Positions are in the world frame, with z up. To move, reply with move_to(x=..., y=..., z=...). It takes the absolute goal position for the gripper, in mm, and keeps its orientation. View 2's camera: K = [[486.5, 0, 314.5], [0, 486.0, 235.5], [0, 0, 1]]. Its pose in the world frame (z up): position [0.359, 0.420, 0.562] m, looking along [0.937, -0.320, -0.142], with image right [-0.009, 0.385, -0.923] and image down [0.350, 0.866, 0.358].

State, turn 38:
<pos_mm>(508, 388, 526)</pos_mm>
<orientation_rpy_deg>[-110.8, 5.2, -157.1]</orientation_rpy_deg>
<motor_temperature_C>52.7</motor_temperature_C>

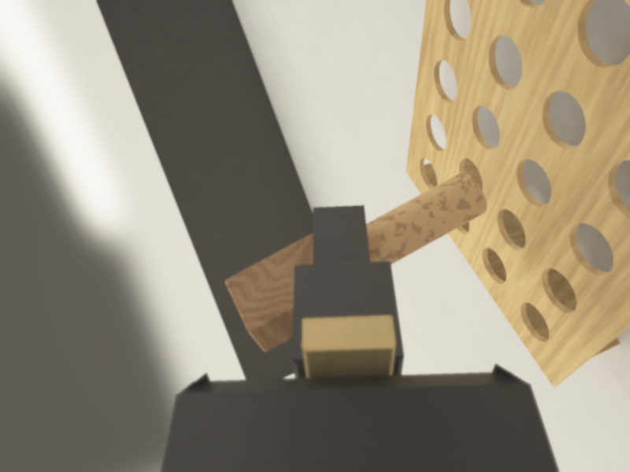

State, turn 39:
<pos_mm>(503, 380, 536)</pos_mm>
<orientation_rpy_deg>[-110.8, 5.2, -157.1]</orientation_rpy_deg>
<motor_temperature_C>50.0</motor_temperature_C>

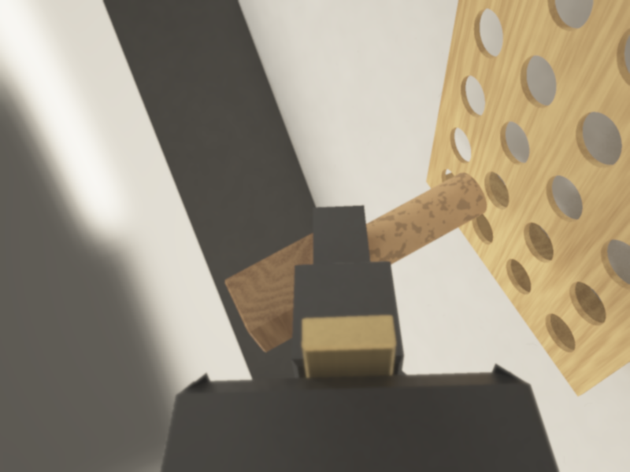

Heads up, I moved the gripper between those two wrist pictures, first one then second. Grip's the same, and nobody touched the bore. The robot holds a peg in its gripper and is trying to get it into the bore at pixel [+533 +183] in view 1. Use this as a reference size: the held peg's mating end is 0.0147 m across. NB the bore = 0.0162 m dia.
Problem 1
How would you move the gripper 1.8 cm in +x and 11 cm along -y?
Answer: move_to(x=521, y=270, z=536)

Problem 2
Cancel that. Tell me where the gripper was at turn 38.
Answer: (508, 388, 526)

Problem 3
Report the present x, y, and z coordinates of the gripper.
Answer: (503, 380, 536)
